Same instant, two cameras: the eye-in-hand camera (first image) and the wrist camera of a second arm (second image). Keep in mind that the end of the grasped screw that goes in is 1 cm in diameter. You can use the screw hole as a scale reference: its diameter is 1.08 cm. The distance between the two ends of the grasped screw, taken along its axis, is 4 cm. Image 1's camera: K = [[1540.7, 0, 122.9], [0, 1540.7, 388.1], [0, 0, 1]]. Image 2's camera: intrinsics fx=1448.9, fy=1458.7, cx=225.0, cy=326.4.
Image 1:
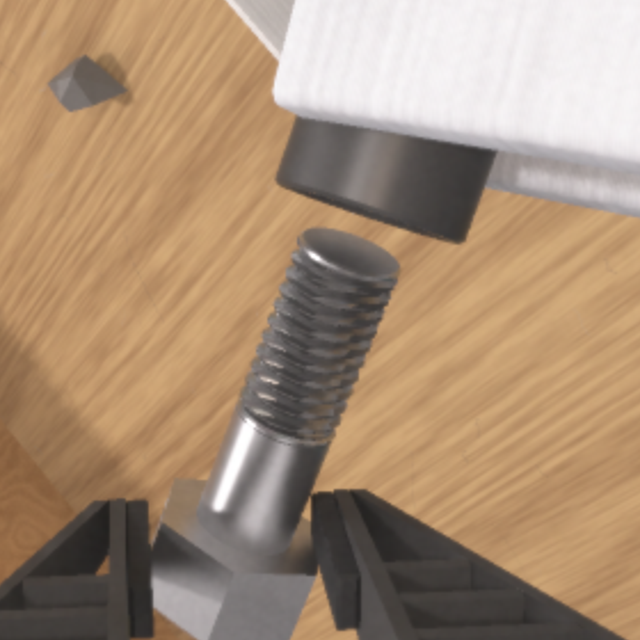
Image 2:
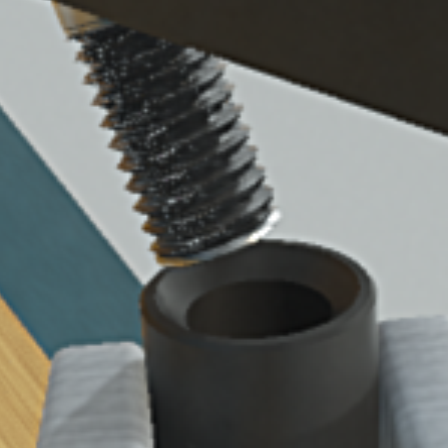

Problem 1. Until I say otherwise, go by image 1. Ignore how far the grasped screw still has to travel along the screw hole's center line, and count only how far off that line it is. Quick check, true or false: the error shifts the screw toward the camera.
False
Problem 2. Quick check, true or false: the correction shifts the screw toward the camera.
True
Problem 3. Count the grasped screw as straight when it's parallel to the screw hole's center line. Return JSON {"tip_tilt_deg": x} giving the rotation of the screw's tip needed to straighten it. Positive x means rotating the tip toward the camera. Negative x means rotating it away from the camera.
{"tip_tilt_deg": -19.2}
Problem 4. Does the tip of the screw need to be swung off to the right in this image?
No.
